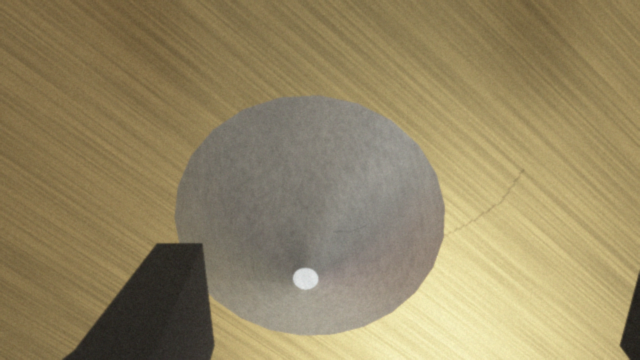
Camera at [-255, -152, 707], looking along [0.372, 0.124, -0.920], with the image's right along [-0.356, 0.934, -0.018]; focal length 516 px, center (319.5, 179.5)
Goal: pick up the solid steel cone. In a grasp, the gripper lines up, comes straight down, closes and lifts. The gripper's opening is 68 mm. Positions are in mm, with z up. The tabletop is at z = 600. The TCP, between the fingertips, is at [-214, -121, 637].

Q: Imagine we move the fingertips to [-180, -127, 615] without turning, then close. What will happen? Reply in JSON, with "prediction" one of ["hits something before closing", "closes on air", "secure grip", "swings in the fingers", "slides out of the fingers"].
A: {"prediction": "closes on air"}
